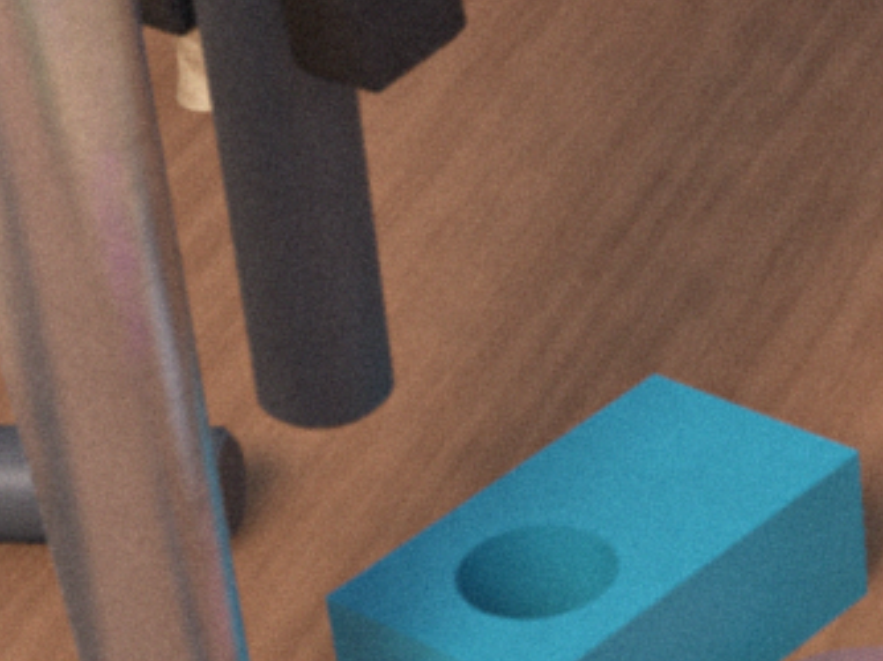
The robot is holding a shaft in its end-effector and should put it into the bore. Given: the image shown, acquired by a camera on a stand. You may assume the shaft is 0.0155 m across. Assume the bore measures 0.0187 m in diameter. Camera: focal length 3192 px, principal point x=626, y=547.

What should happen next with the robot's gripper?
Shift the shaft 20.4 mm to the right and 9.4 mm nearer to the camera. Then slide it straight in.
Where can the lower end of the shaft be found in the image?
x=327, y=397
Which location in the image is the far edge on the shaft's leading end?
x=323, y=367
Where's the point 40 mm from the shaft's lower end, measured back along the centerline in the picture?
x=281, y=77
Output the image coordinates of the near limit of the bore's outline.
x=545, y=618
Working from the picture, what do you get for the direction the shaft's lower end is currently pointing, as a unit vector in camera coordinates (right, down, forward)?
[0.06, 0.81, 0.58]
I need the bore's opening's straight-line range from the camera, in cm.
36.2 cm
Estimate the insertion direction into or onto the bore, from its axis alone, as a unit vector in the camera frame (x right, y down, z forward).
[0.09, 0.82, 0.56]
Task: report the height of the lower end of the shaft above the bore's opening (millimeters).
21.1 mm
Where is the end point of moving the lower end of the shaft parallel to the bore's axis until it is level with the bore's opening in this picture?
x=353, y=552
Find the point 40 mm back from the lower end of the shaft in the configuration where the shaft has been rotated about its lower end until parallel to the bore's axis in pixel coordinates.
x=271, y=73
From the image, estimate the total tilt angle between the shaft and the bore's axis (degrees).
2 degrees
